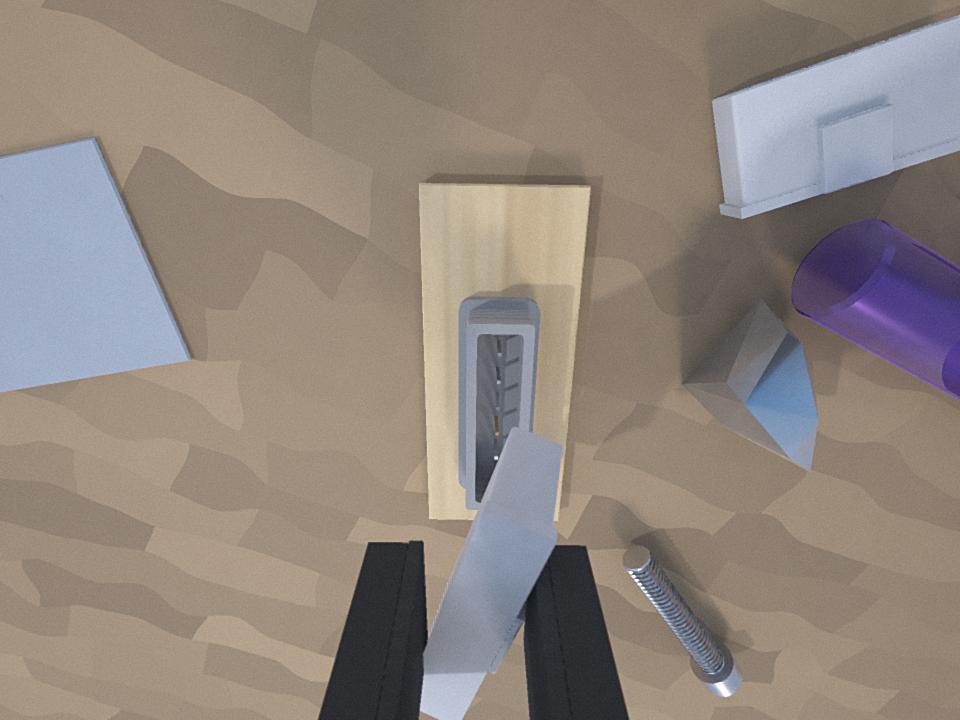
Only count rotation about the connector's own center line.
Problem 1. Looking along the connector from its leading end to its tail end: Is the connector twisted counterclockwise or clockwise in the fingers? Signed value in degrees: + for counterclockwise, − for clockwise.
17
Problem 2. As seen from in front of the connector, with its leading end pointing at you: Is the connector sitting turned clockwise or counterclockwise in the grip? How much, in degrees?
counterclockwise, 17°
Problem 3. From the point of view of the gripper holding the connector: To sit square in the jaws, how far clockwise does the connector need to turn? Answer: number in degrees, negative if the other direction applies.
-17
